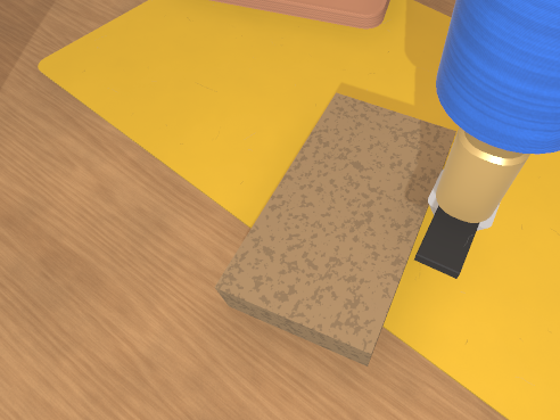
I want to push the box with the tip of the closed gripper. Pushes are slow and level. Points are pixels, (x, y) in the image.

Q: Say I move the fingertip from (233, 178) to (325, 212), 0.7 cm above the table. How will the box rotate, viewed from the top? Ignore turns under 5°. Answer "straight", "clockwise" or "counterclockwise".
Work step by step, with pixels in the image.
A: In the image, it goes mostly right.
The center of mass is at (349, 213). Projected to the push's height, it's at (349, 219).
The push's line passes through the center of mass.
Pushing right, through the center of mass, slides it with almost no turn.
Answer: straight
